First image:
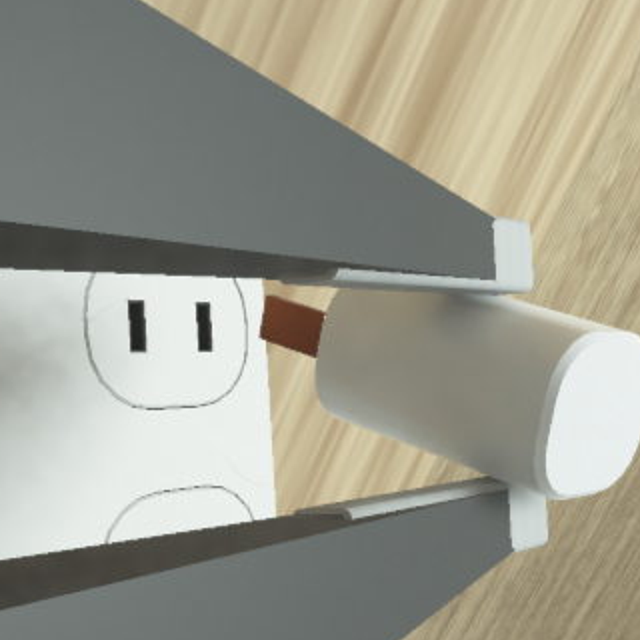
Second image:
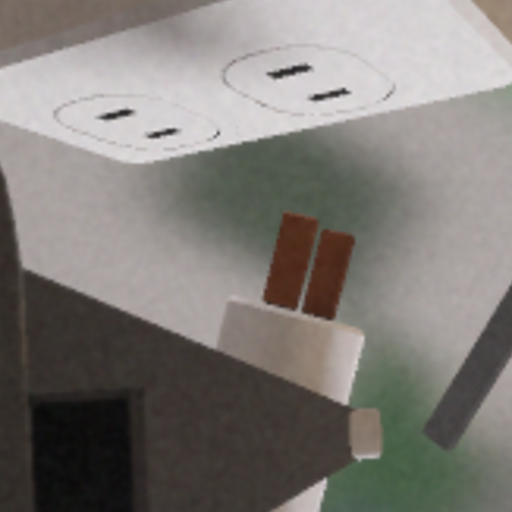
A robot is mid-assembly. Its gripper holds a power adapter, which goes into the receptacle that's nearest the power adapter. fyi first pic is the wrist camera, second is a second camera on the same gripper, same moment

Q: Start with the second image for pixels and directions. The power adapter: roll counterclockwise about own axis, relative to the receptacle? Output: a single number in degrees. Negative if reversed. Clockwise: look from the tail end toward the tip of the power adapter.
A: 0

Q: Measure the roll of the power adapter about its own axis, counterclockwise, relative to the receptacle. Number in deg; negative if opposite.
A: 0

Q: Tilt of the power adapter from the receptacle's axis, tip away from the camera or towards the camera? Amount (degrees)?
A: 6° towards

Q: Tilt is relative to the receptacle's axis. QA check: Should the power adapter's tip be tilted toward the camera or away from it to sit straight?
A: The tip should be tilted 6° away from the camera.

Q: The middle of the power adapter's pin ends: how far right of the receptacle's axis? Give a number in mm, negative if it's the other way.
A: 1.0

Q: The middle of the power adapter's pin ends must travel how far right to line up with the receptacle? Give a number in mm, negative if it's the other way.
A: -1.0

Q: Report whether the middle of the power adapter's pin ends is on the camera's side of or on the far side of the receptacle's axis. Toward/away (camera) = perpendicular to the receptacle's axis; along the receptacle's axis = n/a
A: far side

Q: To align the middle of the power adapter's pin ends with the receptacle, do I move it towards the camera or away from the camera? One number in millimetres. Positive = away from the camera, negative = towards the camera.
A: -2.0

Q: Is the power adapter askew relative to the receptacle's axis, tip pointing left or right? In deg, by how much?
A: 17° right

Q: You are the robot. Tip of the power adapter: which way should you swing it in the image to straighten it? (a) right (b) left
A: b
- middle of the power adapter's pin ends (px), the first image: (297, 316)
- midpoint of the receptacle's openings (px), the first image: (171, 326)
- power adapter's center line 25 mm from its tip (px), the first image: (427, 359)
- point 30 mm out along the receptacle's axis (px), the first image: (323, 311)
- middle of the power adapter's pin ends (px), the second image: (321, 224)
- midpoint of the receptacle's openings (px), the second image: (310, 83)
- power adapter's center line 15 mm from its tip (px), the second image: (299, 309)
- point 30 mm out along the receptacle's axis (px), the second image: (317, 262)
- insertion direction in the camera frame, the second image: [-0.04, -1.00, -0.01]
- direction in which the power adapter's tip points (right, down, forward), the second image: [0.26, -0.96, -0.11]
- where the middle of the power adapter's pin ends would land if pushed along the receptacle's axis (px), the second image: (315, 88)
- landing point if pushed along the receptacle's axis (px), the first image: (183, 328)

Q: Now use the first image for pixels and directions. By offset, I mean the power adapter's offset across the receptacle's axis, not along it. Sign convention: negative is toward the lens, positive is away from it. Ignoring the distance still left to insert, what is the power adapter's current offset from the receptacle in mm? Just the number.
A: 2.2
